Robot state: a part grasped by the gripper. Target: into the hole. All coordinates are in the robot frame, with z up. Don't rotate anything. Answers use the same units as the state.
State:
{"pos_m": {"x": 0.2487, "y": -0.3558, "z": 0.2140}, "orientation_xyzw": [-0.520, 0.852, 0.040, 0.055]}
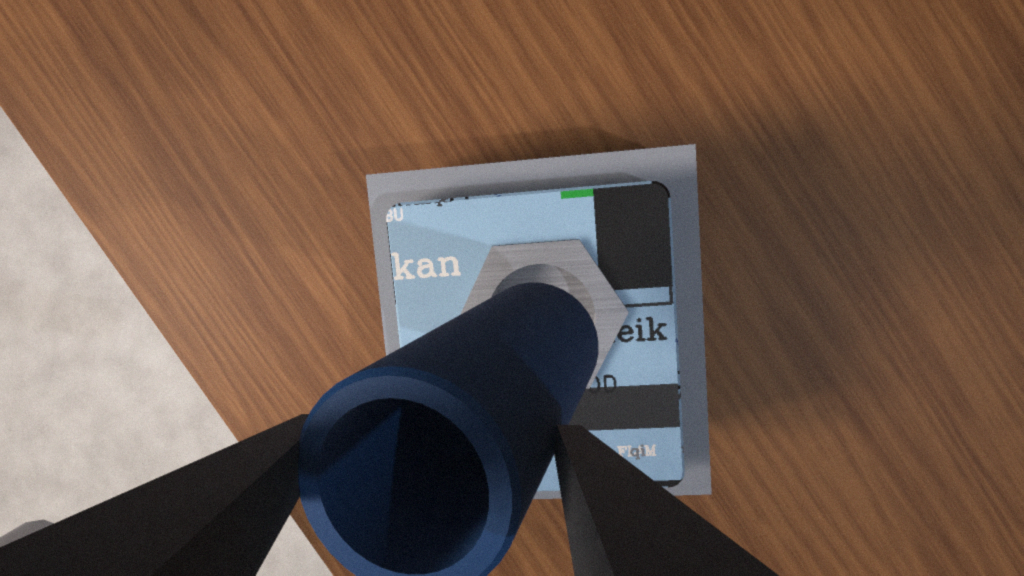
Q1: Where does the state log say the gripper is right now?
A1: {"x": 0.2487, "y": -0.3558, "z": 0.2140}

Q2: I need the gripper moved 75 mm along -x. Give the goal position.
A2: {"x": 0.1737, "y": -0.3558, "z": 0.2140}

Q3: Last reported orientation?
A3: [-0.520, 0.852, 0.040, 0.055]
